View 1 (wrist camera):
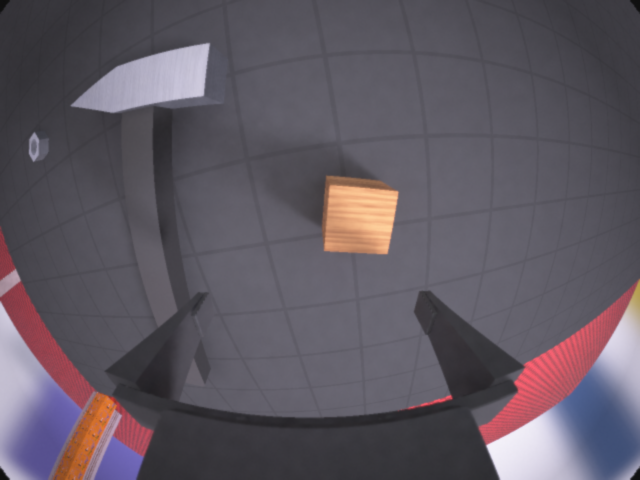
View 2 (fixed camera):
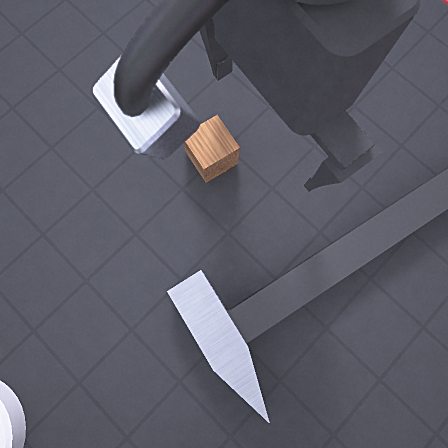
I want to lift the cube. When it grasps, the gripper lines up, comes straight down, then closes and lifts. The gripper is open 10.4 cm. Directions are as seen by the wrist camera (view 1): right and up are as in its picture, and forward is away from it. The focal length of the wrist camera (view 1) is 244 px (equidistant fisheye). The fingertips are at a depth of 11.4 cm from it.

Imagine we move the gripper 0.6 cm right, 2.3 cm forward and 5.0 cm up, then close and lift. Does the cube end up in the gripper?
Yes

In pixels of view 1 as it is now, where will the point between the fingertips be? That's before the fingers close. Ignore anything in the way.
(326, 208)

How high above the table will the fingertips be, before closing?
1.5 cm

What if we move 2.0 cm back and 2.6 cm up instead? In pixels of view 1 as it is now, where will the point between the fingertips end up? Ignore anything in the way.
(312, 255)

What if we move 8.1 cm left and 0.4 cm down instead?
(168, 303)

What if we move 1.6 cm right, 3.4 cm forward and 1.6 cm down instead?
(340, 315)

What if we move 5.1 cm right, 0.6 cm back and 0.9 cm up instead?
(421, 286)
